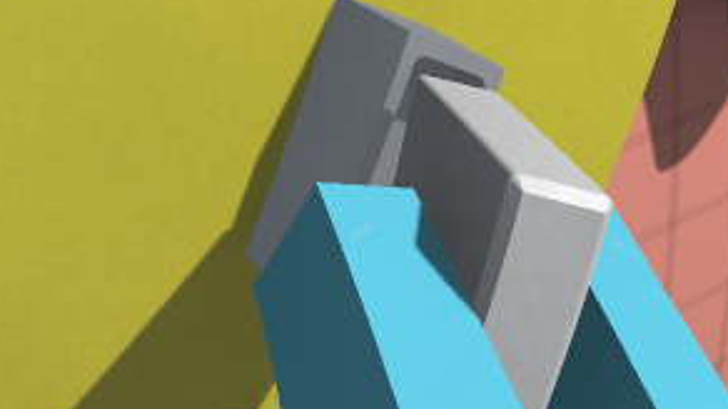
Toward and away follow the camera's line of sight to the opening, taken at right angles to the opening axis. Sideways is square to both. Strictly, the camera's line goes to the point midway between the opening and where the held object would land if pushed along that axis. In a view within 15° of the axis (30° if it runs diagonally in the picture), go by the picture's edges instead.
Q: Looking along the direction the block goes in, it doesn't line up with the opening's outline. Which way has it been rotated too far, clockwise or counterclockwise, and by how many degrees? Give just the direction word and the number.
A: counterclockwise 9.9

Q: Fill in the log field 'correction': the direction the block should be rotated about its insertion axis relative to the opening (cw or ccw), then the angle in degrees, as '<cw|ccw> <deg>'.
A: cw 9.9

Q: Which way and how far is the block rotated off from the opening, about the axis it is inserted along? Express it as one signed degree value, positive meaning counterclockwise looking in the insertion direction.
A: +9.9°

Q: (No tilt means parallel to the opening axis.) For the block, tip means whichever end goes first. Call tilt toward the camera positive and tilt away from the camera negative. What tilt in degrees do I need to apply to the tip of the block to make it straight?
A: +20.4°
